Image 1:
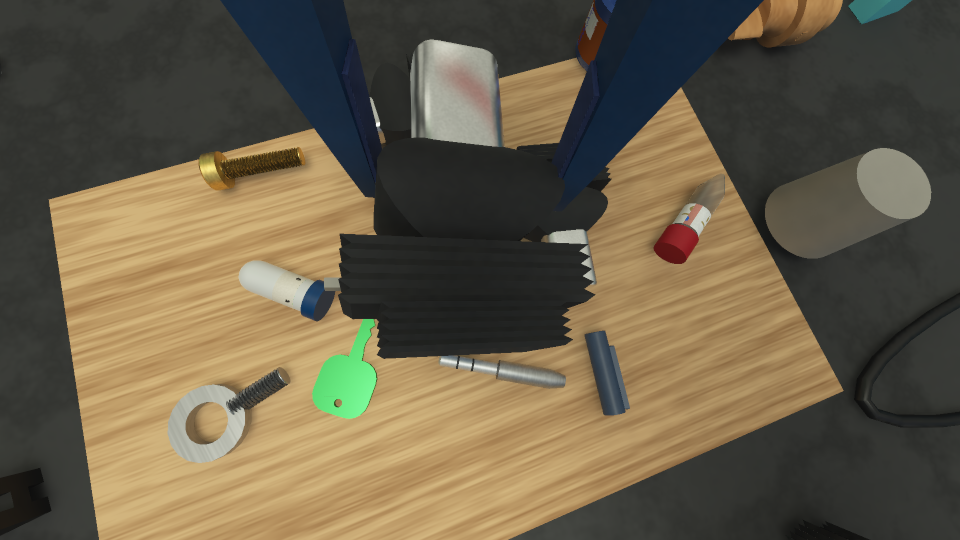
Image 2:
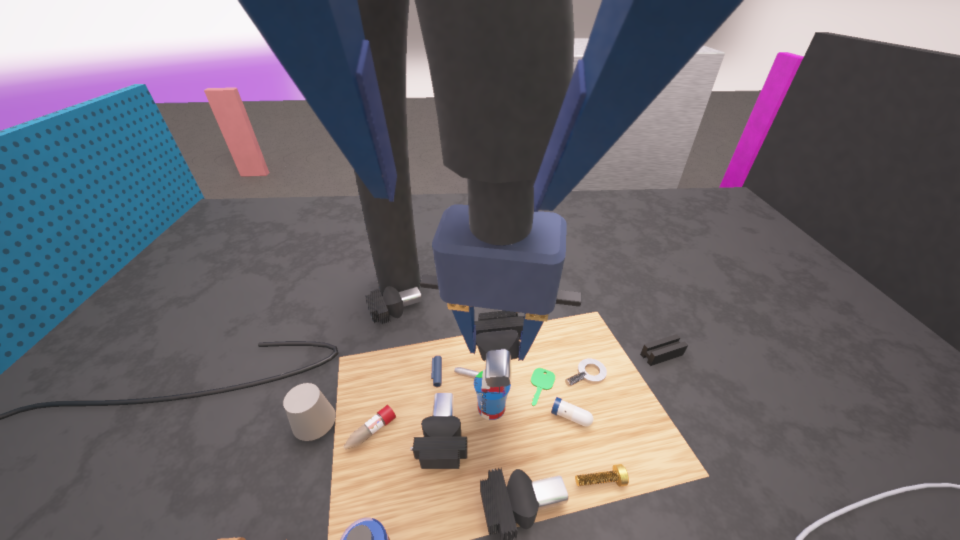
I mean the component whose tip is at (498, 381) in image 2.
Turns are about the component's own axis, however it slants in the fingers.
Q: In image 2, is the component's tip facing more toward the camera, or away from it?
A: Toward
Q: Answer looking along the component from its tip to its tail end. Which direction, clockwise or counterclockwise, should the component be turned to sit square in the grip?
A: Clockwise
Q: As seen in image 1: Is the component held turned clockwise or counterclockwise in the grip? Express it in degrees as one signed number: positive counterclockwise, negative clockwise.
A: -12.9
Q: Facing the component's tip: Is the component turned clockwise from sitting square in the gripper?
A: No
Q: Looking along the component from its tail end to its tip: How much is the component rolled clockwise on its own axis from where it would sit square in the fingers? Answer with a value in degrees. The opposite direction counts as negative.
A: 12.9
